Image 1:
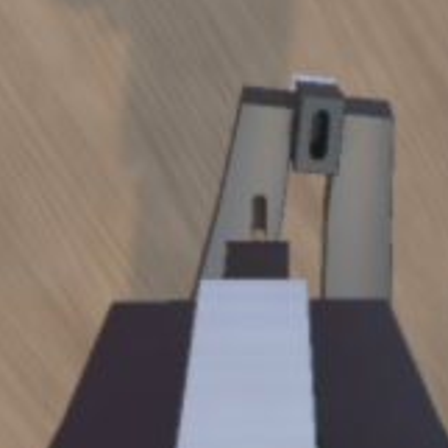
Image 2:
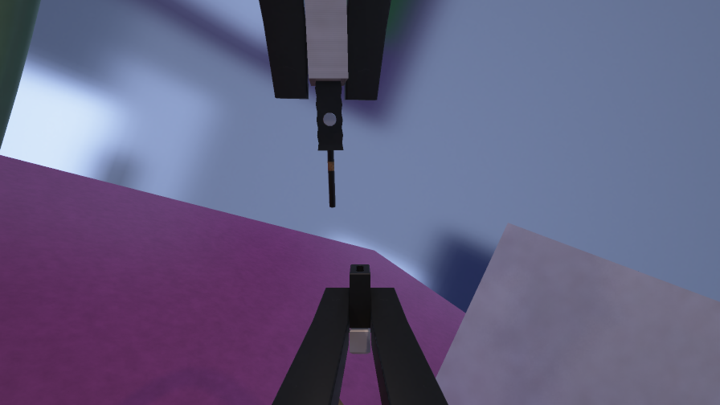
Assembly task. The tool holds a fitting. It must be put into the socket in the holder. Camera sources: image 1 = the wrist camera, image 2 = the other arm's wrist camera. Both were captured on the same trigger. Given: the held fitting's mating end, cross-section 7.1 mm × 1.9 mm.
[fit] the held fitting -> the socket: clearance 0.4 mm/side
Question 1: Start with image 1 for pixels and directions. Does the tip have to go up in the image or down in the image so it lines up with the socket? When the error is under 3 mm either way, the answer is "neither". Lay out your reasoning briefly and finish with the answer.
Tip at (259, 218), socket at (319, 135)
Gap along the axis ≈ 23.0 mm
Pushed straight in, it lands at (256, 183)
Its miss has a component of 47.9 px down in the image
Scale that way ≈ 6.5 px/mm
Offset = 47.9 / 6.5 = 7.4 mm
=> up

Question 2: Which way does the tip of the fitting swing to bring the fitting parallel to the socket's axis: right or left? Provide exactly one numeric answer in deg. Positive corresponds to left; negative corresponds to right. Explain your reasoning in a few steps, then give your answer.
Tip at (259, 218)
30 mm back along its center line: (255, 334)
If it were straight, that would be at (264, 284)
The difference has a component of 9.2 px left
At about 9.36 px/mm, that's 9.2 / 9.36 = 1.0 mm
Its rear end leans asin(1.0 / 30) = 2° that way, so its tip points right
=> 2

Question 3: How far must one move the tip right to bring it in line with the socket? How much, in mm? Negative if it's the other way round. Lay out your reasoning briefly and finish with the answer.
Tip at (259, 218), socket at (319, 135)
Gap along the axis ≈ 23.0 mm
Pushed straight in, it lands at (256, 183)
Its miss has a component of 62.9 px left
Scale that way ≈ 6.48 px/mm
Offset = 62.9 / 6.48 = 9.7 mm
=> 9.7

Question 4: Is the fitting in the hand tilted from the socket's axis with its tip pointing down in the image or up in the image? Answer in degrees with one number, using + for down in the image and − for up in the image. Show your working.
Tip at (259, 218)
30 mm back along its center line: (255, 334)
If it were straight, that would be at (264, 284)
The difference has a component of 52.1 px down in the image
At about 9.34 px/mm, that's 52.1 / 9.34 = 5.6 mm
Its rear end leans asin(5.6 / 30) = 11° that way, so its tip points up in the image
=> -11

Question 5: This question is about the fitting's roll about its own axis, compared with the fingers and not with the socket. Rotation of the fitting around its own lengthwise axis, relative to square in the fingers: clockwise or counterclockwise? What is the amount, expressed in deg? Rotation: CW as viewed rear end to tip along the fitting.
0°

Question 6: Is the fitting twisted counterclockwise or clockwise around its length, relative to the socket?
counterclockwise
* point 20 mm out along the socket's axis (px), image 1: (330, 158)
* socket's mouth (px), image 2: (359, 268)
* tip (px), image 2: (332, 204)
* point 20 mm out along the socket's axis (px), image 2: (359, 211)
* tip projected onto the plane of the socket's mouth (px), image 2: (332, 275)
